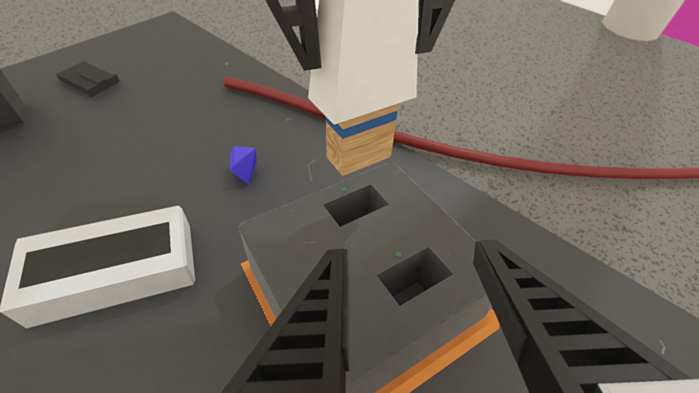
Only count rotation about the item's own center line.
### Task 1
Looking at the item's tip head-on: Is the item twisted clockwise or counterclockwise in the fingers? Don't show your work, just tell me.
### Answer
Clockwise

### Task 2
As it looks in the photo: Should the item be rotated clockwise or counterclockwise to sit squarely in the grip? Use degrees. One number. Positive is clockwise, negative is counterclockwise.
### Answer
15.7
